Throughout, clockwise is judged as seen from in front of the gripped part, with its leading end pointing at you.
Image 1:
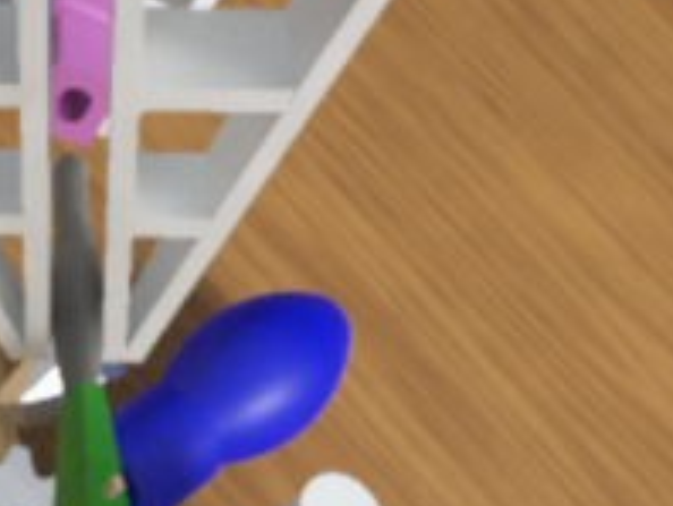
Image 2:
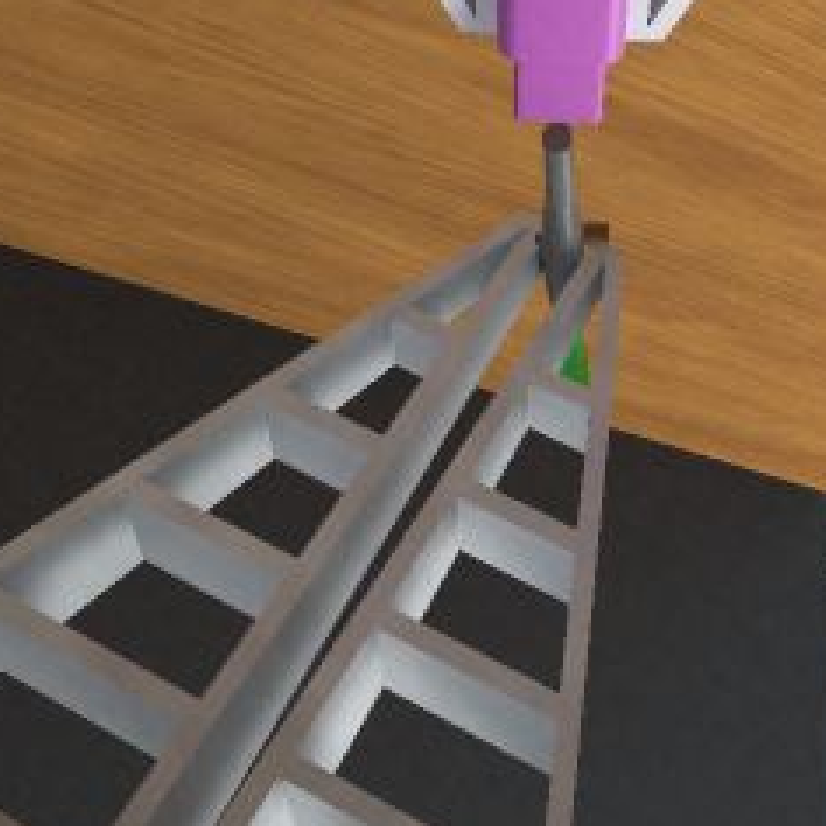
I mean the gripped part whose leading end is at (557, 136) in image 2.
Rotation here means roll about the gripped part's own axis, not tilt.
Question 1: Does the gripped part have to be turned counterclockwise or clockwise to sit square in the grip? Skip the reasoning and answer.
clockwise
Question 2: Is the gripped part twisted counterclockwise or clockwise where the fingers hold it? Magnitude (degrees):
27.9° counterclockwise
